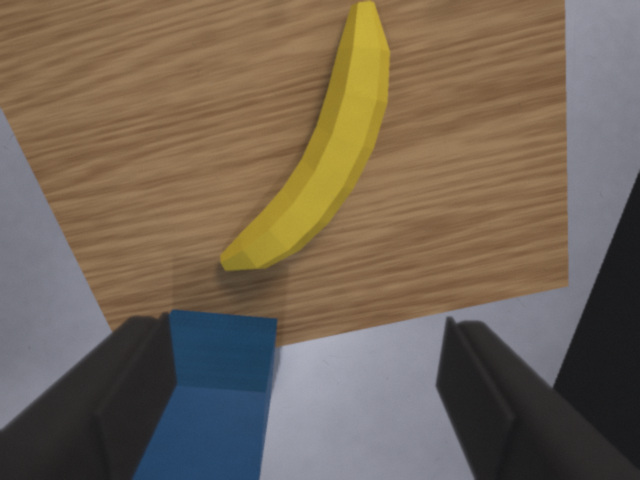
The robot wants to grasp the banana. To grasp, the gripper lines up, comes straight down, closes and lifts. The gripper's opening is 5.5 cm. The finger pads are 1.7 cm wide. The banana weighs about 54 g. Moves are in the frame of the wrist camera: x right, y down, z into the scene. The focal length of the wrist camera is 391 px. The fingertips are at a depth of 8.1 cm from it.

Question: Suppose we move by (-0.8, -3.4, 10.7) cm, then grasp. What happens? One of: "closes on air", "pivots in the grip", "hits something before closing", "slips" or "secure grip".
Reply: slips
